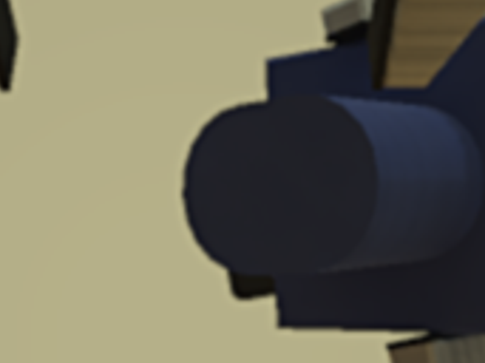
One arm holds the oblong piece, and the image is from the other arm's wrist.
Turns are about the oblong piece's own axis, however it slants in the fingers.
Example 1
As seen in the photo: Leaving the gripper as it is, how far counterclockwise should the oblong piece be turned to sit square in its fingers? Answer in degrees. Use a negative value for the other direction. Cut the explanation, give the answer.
+10
